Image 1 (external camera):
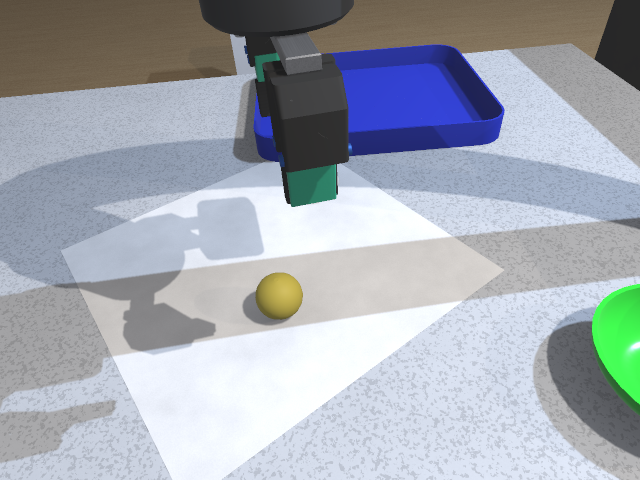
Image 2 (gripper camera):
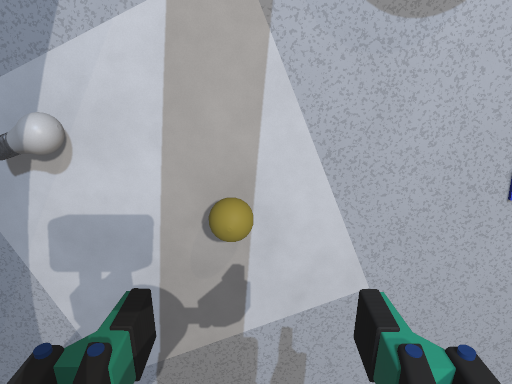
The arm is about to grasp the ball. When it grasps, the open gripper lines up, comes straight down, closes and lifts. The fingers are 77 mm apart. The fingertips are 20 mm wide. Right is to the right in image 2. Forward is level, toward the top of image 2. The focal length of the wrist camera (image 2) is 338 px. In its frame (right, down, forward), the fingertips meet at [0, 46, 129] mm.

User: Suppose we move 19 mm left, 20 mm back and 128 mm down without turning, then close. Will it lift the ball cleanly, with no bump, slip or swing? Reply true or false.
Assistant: true

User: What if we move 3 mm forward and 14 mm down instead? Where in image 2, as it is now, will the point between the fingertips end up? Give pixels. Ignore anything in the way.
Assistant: [255, 284]

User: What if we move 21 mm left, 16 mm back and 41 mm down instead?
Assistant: [213, 284]

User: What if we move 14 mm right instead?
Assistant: [290, 313]

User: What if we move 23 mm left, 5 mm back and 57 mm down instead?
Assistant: [212, 249]
